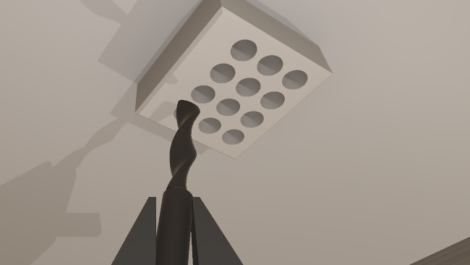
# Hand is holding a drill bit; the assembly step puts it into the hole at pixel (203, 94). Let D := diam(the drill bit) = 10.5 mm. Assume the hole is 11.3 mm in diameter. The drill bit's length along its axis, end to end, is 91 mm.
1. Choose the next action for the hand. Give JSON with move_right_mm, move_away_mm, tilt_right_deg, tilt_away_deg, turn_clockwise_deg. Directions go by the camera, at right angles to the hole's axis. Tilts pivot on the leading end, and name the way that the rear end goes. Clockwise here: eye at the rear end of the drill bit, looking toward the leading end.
{"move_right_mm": 6.8, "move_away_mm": 2.8, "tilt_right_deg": 6, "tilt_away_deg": 5, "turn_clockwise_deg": 0}
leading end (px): (188, 105)
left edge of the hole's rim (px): (191, 95)
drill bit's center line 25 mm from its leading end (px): (184, 144)
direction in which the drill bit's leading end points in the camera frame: [0.13, -0.56, 0.82]
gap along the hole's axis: 10.0 mm
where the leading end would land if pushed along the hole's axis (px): (188, 91)
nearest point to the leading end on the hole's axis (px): (204, 109)
